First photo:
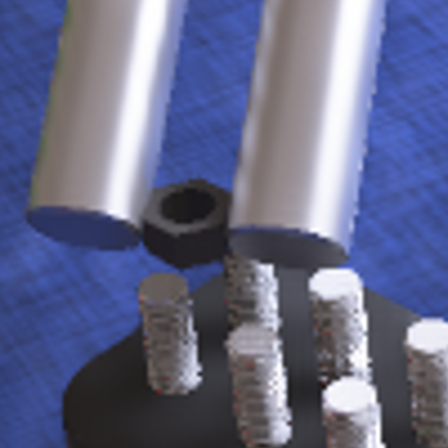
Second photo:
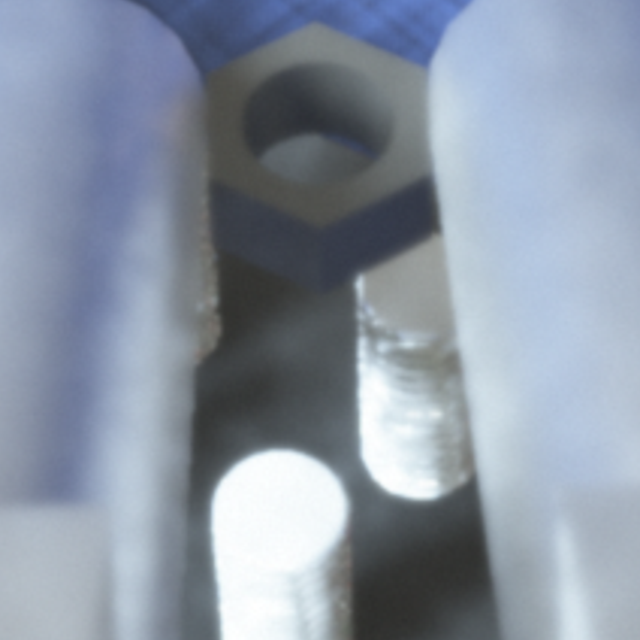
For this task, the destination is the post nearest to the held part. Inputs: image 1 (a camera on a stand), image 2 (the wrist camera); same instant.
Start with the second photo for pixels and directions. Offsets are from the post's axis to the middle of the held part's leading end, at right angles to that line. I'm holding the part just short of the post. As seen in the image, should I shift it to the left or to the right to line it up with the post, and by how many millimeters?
To the right, 4 mm
